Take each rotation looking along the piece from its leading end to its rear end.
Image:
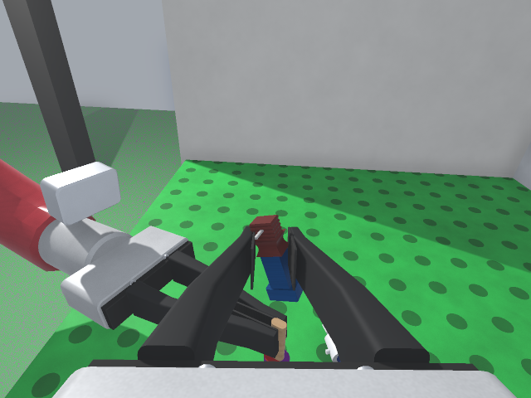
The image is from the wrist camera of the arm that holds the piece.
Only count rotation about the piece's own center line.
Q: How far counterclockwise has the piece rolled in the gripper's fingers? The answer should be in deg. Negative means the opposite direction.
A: 24.9
